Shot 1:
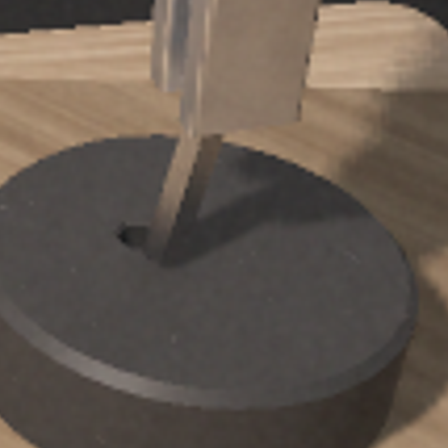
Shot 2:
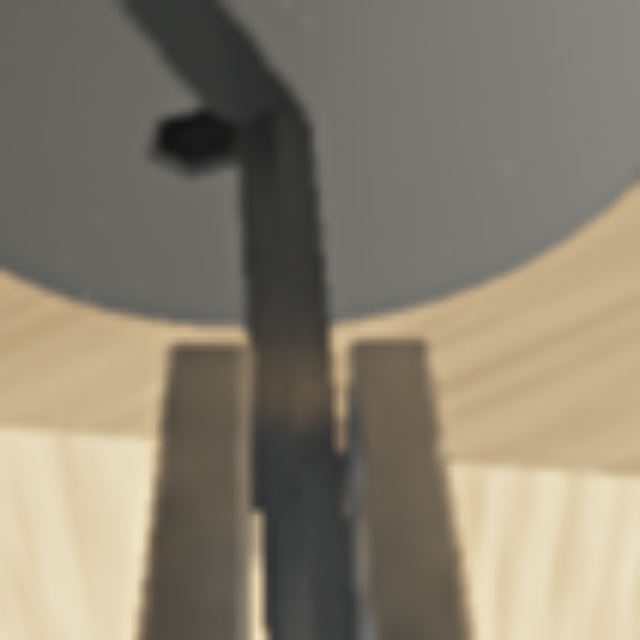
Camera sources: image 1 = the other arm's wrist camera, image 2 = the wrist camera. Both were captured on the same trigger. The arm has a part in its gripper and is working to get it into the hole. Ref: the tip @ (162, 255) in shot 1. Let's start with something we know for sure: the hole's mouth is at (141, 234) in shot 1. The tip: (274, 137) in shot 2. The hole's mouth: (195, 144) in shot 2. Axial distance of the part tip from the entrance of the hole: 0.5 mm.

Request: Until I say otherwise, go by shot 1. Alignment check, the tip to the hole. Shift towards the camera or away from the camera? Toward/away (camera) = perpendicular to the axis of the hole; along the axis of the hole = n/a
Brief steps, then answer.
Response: Shot 1: tip at (162, 255), hole at (141, 234)
Shot 2: tip at (274, 137), hole at (195, 144)
Let g be the gap along the axis, d the offset away from shot 1's camera, and s the offset to the right in shot 1
s ≈ 3.3 mm
In shot 1 it looks -2.3 mm out along the axis: 0.82 g + 0.57 d = -2.3
In shot 2 it looks 5.6 mm across the axis (right is positive): -0.91 d + 0.41 s = 5.6
Solving: g = 0.4 mm, d = -4.7 mm
Answer: Away
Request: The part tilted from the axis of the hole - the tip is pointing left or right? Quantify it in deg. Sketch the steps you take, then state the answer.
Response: Tip at (162, 255)
10 mm back along its center line: (182, 194)
If it were straight, that would be at (173, 194)
The difference has a component of 8.9 px right
At about 7.57 px/mm, that's 8.9 / 7.57 = 1.2 mm
Its back end leans asin(1.2 / 10) = 7° that way, so its tip points left
Answer: Left, 7°
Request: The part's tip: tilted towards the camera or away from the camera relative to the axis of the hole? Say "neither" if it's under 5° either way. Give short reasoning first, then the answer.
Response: If it were straight, the part would be seen about 55° from end-on
It's seen about 57° from end-on
Its back end leans 57 - 55 = 2° away from the camera, so its tip points towards the camera
Answer: neither
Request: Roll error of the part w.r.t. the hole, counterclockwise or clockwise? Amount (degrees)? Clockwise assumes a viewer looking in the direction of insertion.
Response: Counterclockwise, 11°
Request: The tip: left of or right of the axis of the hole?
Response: Right
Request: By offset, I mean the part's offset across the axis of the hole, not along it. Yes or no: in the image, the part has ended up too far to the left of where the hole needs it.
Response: No
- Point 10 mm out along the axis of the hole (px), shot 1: (151, 174)
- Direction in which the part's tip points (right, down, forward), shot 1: [-0.22, 0.76, 0.62]
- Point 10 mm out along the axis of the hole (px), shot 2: (195, 255)
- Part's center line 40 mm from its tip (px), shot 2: (307, 610)
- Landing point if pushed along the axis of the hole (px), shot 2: (274, 132)
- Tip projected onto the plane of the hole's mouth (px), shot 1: (162, 257)
